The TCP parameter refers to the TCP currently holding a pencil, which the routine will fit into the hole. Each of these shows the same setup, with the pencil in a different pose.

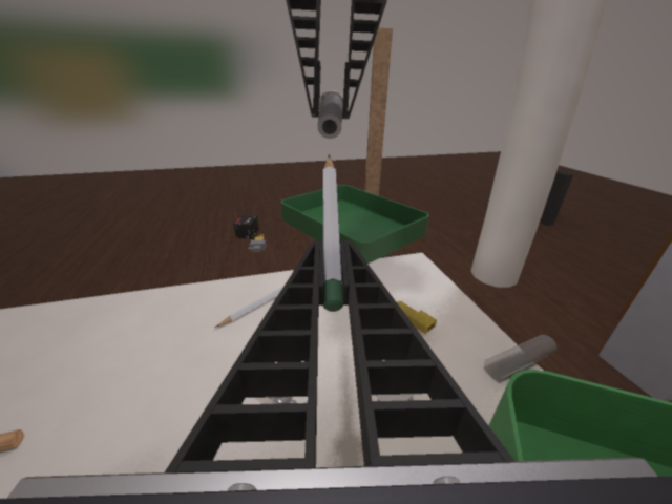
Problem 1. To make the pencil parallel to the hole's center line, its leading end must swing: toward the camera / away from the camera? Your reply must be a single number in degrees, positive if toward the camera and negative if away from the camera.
-1
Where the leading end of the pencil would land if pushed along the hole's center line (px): (329, 146)
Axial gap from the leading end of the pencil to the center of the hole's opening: 10.8 mm

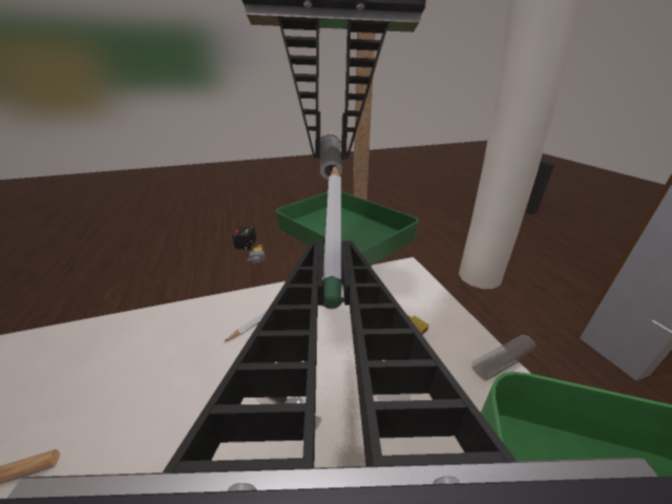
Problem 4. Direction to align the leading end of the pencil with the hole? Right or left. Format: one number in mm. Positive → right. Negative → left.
-3.1
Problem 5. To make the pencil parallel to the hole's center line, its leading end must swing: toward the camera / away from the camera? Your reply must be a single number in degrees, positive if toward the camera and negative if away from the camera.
5
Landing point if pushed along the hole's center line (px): (334, 155)
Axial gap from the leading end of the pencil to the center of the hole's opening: 11.2 mm

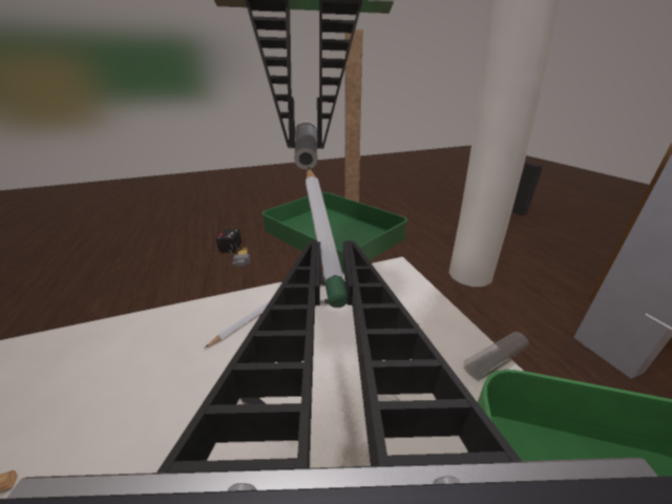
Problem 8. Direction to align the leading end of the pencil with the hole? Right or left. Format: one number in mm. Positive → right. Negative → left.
-1.9
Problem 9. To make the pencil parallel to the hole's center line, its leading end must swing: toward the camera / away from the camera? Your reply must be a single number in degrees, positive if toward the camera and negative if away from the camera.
5
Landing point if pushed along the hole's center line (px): (308, 161)
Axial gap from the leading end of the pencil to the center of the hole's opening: 7.6 mm

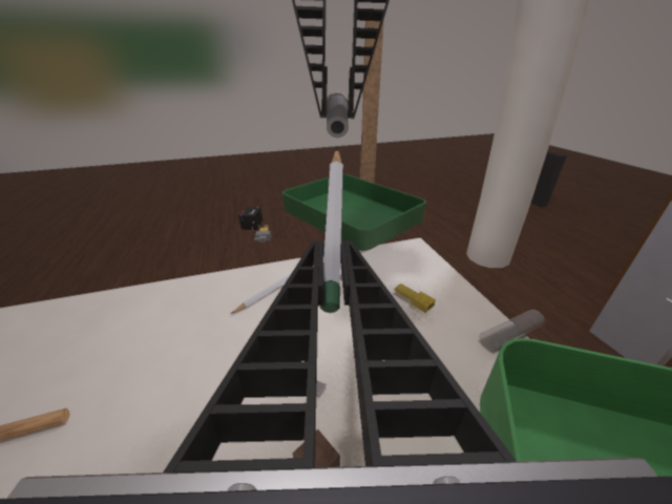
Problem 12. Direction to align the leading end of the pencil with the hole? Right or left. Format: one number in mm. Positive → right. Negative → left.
0.5
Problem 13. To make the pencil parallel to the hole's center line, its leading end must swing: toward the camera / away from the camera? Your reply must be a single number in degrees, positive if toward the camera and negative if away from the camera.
-2
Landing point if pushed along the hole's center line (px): (336, 125)
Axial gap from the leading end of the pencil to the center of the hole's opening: 30.7 mm

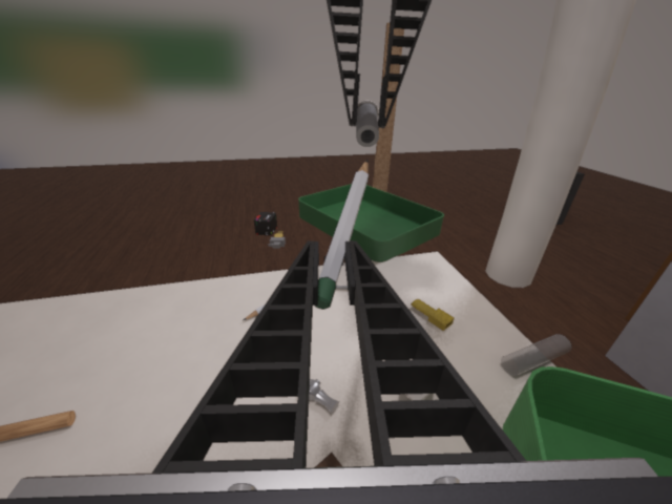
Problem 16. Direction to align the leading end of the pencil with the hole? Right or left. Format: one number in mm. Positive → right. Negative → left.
1.1
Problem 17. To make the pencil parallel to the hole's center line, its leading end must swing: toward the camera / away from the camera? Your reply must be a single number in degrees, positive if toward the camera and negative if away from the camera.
3
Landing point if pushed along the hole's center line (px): (366, 143)
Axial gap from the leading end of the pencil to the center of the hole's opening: 21.4 mm

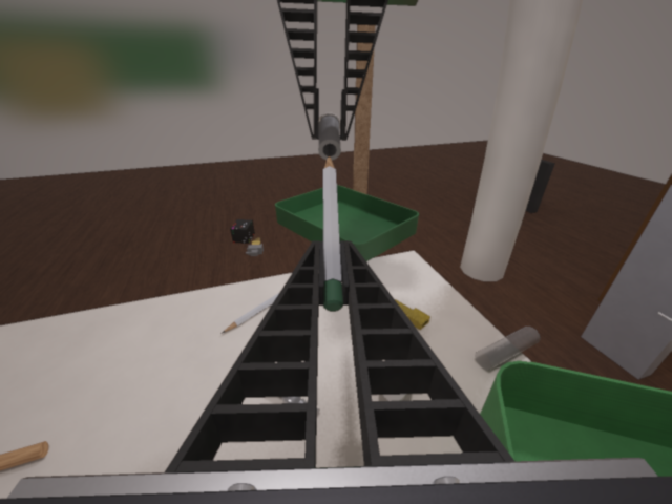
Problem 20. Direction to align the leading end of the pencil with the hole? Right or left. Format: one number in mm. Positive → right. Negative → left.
0.6
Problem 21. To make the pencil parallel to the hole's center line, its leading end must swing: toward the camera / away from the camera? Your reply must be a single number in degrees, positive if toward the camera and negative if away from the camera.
0
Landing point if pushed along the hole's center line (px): (328, 143)
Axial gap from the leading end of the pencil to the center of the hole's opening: 14.6 mm
